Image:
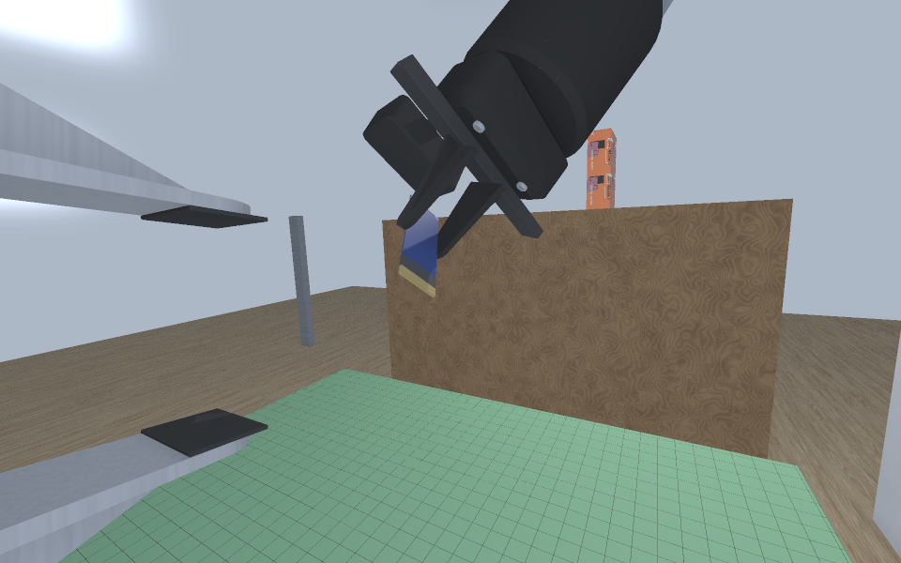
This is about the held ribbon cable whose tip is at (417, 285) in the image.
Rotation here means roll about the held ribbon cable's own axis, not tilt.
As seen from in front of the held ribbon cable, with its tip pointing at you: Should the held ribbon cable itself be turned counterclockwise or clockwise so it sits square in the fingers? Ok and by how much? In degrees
Clockwise, 4.5°
